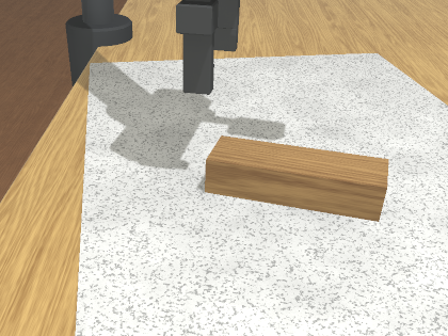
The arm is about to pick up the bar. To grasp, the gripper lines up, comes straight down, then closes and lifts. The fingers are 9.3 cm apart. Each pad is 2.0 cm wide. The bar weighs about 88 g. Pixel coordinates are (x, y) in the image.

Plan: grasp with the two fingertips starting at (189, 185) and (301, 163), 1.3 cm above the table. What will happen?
A finger hits the bar on the way in.
